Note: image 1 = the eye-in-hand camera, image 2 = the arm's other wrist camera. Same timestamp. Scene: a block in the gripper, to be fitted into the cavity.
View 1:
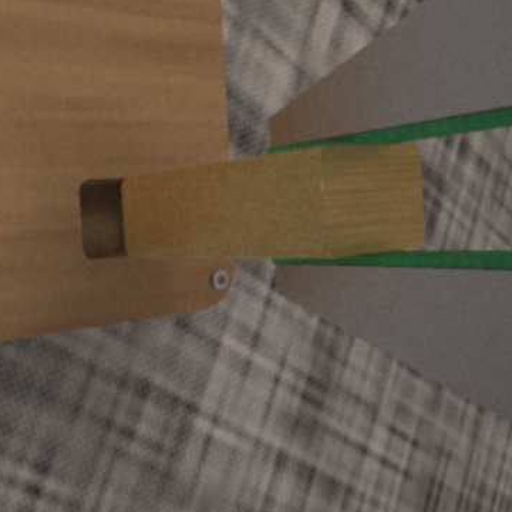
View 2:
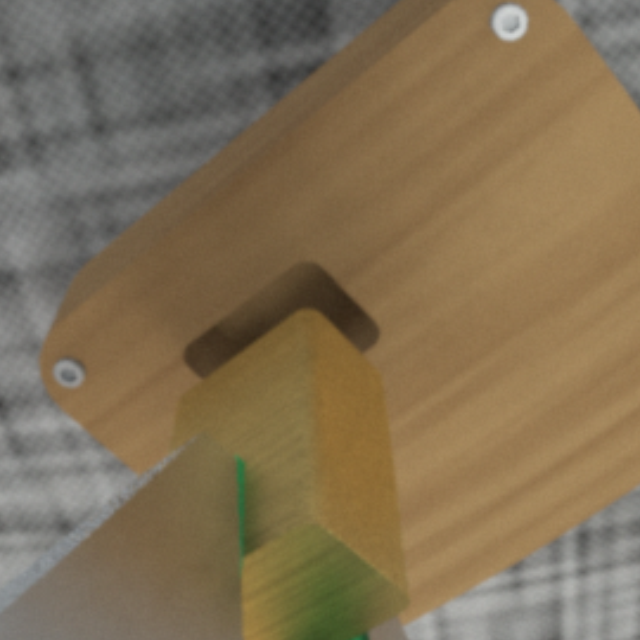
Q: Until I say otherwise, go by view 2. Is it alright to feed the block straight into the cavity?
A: Yes. It's lined up and straight, so slide it straight in.
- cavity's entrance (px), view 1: (126, 217)
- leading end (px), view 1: (169, 214)
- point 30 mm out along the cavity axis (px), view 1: (283, 205)
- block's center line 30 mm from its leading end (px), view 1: (359, 199)
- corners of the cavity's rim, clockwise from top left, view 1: (78, 179), (166, 176), (170, 251), (83, 260)
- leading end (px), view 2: (279, 393)
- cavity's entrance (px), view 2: (280, 345)
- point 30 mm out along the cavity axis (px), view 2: (272, 520)
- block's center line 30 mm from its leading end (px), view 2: (271, 600)
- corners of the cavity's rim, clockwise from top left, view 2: (174, 354), (308, 253), (388, 335), (255, 428)
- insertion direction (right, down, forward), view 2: [0.04, -0.34, 0.94]
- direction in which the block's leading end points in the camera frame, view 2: [0.04, -0.34, 0.94]
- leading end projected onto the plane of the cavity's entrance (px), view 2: (281, 344)
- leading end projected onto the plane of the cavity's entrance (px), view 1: (125, 217)
